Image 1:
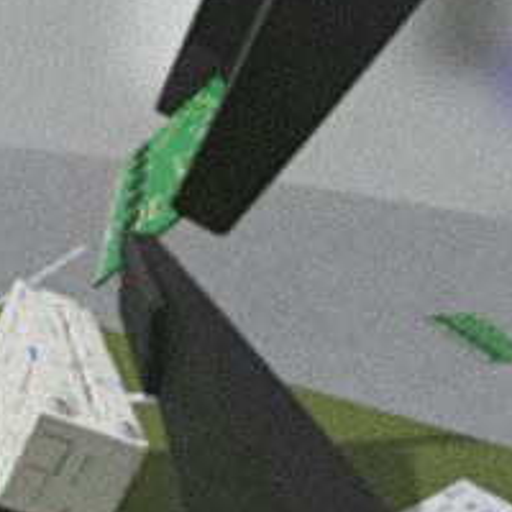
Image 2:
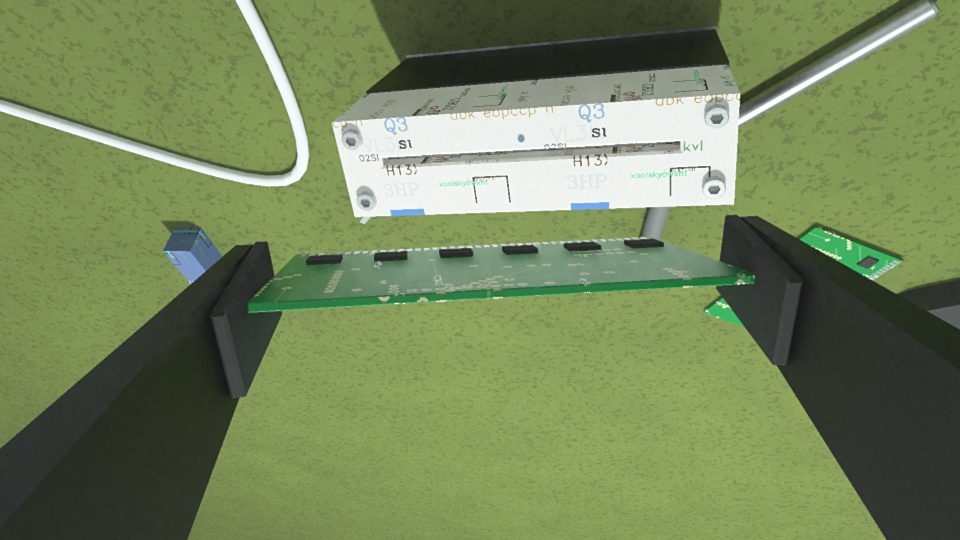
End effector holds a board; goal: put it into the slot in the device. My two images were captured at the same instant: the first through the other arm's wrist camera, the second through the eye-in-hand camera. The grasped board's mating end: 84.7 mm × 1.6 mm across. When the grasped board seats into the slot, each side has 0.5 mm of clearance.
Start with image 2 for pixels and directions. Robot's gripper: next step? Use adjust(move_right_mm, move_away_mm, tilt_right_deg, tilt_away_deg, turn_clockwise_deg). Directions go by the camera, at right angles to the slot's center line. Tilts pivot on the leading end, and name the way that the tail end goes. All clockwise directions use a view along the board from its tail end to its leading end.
adjust(1.1, -8.3, -9, 26, -5)
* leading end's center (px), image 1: [109, 218]
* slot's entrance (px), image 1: [75, 348]
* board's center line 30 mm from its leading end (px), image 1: [178, 158]
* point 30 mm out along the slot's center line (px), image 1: [114, 266]
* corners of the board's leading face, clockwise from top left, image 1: [117, 168], [121, 171], [97, 285], [93, 282]
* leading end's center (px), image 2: [478, 248]
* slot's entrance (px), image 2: [523, 154]
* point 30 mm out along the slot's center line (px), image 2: [504, 198]
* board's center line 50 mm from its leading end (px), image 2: [511, 293]
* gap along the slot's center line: 42.8 mm
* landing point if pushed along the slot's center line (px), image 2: [509, 178]
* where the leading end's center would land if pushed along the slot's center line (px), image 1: [55, 336]
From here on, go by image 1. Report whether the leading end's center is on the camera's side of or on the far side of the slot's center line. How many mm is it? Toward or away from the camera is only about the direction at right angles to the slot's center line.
far side, 2.9 mm
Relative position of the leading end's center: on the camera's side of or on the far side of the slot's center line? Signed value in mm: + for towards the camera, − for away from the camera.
-2.9
